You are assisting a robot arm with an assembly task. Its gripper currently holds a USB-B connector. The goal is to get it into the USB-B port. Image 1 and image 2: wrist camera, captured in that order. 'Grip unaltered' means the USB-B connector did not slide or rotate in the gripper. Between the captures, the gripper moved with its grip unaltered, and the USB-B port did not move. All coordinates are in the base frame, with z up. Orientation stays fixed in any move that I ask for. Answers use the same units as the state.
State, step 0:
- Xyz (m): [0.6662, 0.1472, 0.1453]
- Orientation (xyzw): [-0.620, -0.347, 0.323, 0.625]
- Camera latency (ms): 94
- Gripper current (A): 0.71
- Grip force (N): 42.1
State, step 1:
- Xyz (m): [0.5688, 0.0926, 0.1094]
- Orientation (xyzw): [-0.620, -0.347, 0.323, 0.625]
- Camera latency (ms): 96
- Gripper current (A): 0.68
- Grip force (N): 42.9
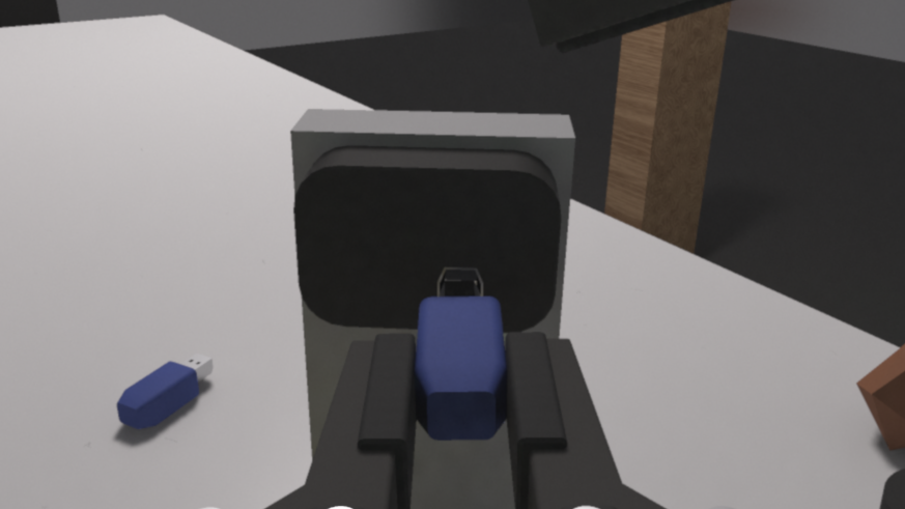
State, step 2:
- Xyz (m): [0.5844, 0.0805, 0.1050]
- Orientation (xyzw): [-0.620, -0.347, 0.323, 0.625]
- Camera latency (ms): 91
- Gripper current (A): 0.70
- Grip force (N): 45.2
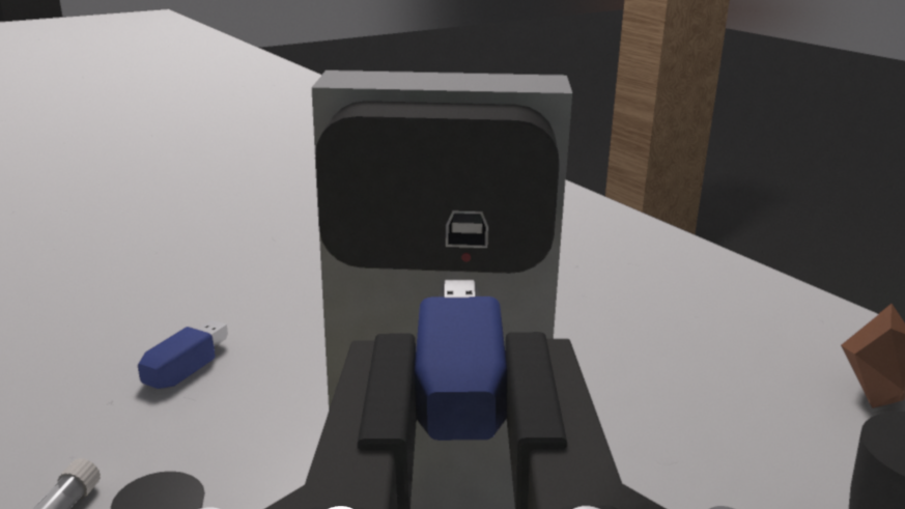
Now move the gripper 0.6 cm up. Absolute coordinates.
[0.5844, 0.0805, 0.1110]
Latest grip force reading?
45.2 N
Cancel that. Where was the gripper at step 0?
[0.6662, 0.1472, 0.1453]
